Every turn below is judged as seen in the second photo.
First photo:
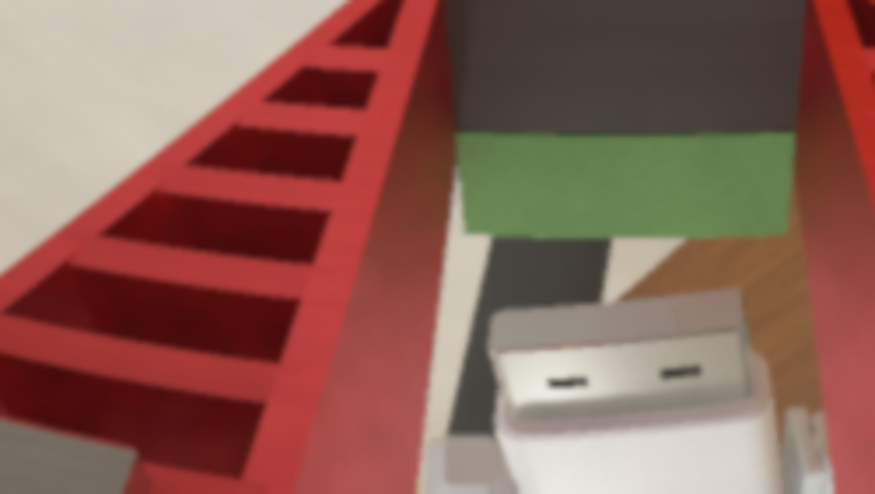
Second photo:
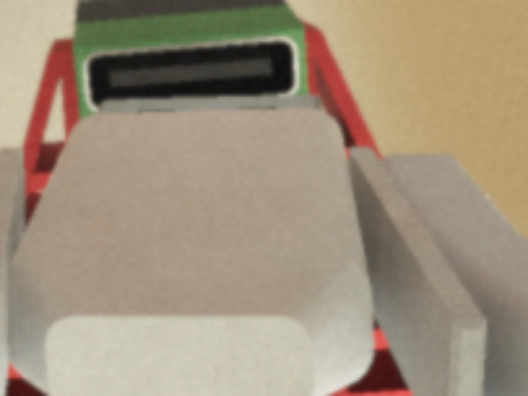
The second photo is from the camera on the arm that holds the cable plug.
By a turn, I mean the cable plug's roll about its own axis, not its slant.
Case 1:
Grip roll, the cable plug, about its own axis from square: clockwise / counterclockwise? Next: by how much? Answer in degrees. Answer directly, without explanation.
4° counterclockwise
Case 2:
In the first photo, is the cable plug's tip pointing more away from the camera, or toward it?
toward
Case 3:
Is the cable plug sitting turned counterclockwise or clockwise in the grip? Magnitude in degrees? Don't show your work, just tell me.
4° counterclockwise
